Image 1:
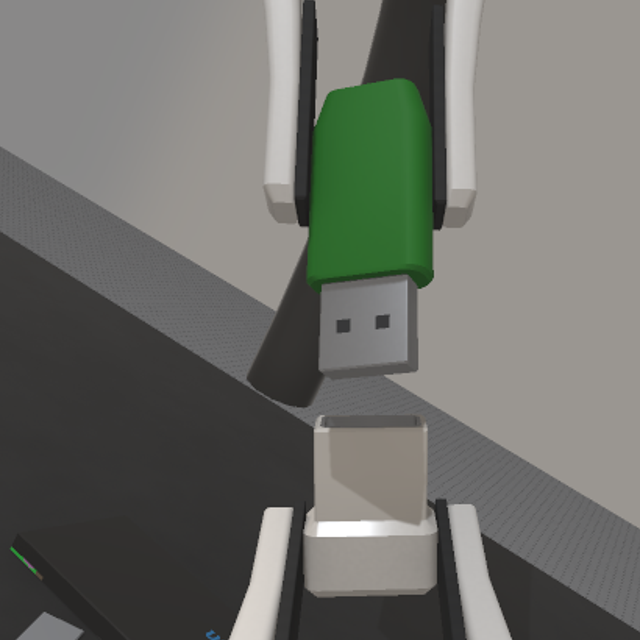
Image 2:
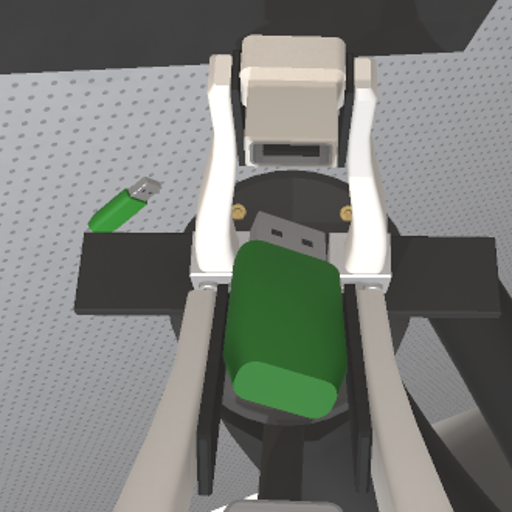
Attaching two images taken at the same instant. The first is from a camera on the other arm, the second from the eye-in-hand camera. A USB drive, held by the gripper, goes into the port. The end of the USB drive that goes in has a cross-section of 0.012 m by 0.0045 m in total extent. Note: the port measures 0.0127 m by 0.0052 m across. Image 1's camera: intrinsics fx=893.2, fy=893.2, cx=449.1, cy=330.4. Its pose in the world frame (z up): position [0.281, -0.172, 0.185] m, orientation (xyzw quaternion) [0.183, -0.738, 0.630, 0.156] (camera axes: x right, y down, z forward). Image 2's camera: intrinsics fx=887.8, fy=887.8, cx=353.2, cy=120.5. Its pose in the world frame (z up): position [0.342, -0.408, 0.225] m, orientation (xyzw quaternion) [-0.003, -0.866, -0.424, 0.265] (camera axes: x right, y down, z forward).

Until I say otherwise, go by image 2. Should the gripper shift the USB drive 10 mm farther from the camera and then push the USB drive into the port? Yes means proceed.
No. That move goes the wrong way. Swing the USB drive's rear end 28° farther from the camera, pivoting on its tip. Twist it 20° counterclockwise, as seen from its rear end. Move the USB drive 10 mm closer to the camera. Then guide it straight in.

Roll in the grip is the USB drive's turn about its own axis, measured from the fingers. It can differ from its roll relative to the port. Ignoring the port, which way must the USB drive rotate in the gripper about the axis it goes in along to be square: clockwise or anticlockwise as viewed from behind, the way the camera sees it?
anticlockwise
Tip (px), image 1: [368, 371]
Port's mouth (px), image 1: [371, 421]
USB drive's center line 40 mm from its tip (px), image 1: [372, 101]
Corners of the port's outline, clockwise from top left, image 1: [326, 417], [415, 416], [417, 425], [324, 426]
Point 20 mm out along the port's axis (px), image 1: [371, 278]
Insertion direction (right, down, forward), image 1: [-0.01, 0.99, 0.16]
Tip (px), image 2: [287, 232]
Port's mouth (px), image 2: [291, 154]
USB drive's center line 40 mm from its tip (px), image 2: [285, 386]
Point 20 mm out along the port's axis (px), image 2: [288, 257]
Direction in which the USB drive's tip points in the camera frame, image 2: [-0.06, -0.37, 0.92]
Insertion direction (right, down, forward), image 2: [-0.02, -0.77, 0.64]
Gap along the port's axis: 9 mm
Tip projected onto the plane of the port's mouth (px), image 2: [288, 188]
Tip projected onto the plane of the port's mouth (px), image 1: [368, 441]

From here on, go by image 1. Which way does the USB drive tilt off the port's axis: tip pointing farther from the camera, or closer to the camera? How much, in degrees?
Closer, 28°

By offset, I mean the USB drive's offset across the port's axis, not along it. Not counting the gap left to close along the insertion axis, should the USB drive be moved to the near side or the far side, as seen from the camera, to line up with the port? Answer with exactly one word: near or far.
far

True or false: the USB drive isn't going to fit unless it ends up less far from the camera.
False
